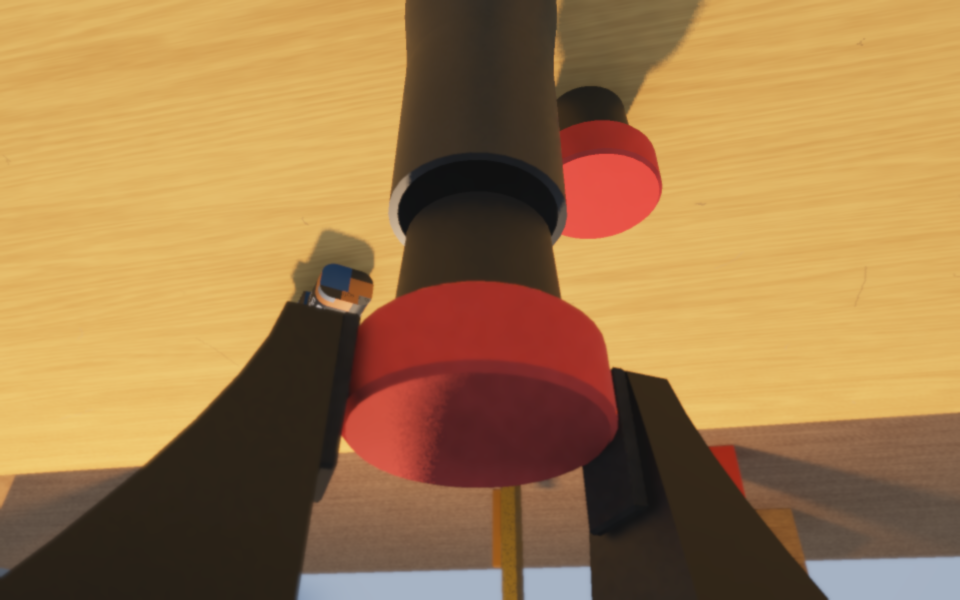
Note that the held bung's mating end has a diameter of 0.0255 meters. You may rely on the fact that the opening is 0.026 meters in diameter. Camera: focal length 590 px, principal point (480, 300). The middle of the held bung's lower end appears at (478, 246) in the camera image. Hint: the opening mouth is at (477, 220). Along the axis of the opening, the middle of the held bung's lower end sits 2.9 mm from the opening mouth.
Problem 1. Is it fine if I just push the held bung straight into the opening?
No. Tilt the held bung's tail end 4.3° further from the camera, pivoting on its leading end. Shift the held bung 3 mm nearer to the camera. Then slide it straight in.

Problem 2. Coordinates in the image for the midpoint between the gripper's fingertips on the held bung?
(479, 361)

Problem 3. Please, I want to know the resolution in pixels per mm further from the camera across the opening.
4.1

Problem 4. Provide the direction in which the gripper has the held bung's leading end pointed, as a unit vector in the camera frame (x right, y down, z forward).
[0.00, -0.79, 0.62]

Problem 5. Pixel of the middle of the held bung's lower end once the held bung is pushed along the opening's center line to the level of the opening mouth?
(478, 233)

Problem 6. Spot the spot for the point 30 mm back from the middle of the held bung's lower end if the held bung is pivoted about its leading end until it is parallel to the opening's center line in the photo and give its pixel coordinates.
(476, 419)
